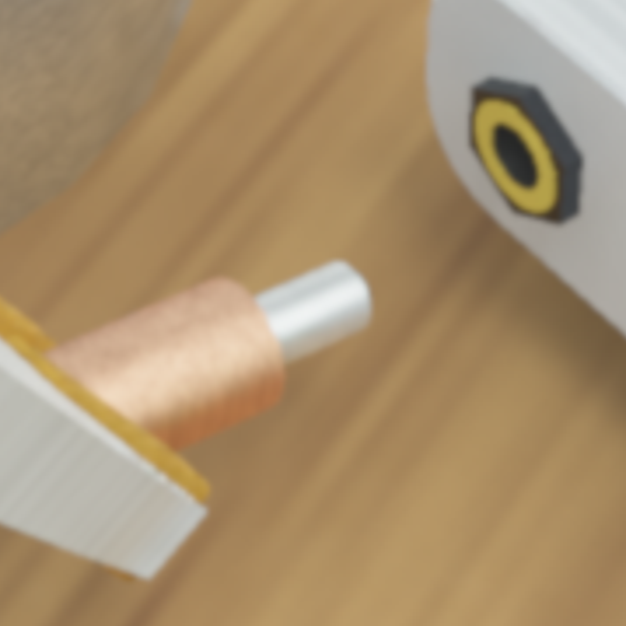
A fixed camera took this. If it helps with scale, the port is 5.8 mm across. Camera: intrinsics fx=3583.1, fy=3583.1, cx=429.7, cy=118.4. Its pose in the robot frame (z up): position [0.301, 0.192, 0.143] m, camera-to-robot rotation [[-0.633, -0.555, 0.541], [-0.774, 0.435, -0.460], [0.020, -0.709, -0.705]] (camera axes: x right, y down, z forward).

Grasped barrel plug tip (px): [355, 292]
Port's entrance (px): [515, 156]
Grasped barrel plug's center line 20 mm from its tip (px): [141, 388]
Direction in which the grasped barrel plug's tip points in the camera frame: [0.76, -0.32, 0.57]

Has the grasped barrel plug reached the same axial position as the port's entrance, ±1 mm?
No
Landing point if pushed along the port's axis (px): [514, 200]
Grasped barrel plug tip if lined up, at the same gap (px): [354, 248]

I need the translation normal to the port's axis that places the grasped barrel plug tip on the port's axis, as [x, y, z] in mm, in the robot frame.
[0.1, 0.0, 4.7]

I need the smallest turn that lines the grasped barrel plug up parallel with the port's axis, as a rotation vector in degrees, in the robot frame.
[-9, 0, 0]

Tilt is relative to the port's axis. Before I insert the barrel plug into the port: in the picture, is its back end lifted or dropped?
Lifted

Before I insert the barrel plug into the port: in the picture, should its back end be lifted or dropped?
Dropped

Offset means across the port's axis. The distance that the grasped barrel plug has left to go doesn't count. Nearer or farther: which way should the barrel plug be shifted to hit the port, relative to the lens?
Nearer

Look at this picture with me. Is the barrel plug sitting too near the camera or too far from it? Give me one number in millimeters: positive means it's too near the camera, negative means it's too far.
-3.8 mm

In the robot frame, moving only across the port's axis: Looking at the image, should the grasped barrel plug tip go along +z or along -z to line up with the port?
+z

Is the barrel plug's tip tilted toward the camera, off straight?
No.
